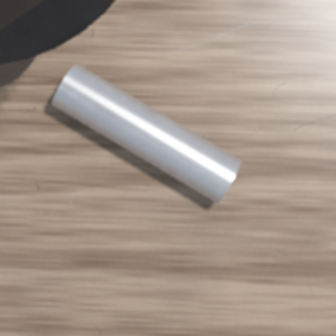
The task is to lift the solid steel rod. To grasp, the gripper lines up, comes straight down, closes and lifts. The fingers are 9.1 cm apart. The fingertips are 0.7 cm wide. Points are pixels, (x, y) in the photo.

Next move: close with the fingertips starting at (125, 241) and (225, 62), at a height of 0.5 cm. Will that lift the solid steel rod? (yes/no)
yes
